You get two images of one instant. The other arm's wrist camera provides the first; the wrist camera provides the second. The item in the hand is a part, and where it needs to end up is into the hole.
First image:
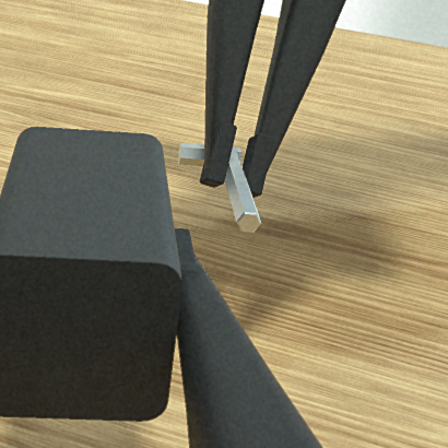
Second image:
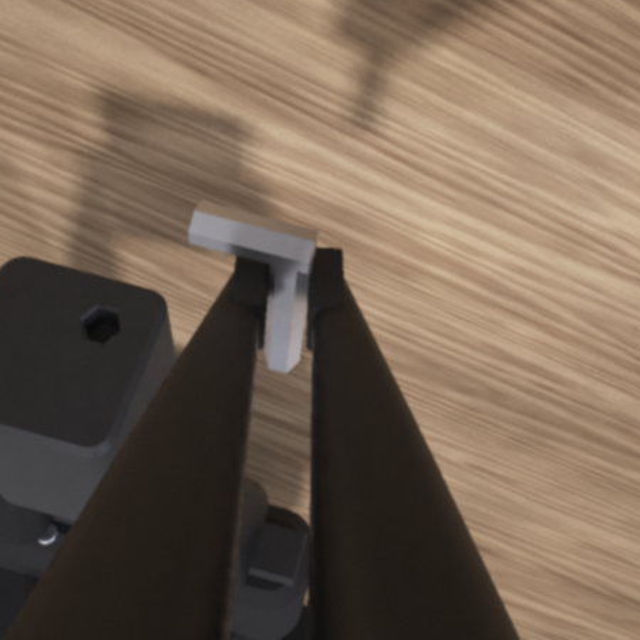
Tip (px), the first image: x=249, y=223
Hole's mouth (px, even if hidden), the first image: x=112, y=219
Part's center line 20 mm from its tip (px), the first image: x=237, y=185
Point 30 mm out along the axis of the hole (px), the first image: x=112, y=162
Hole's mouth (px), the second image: x=100, y=324
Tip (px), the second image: x=281, y=357
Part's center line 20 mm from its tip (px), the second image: x=286, y=304
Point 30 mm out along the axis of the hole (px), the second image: x=74, y=239
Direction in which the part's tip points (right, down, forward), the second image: [-0.13, 0.57, 0.81]
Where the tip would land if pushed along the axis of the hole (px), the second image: x=281, y=366
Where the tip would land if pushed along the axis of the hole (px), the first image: x=252, y=231

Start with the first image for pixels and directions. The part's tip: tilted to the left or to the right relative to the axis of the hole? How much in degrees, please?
1° left

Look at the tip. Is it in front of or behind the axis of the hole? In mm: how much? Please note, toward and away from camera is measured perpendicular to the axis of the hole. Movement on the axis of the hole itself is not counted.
8.7 mm behind

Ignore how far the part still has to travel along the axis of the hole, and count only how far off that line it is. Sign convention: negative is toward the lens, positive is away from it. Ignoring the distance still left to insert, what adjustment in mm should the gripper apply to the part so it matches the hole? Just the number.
-8.7

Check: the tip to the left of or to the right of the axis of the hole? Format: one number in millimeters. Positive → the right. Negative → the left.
29.5

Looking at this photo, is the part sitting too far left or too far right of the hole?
It's sitting too far right.

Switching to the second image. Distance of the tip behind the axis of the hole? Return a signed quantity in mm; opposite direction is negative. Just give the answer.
-13.0

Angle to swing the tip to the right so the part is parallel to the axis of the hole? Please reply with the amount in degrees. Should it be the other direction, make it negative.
1

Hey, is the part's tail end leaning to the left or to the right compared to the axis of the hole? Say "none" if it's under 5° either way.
none
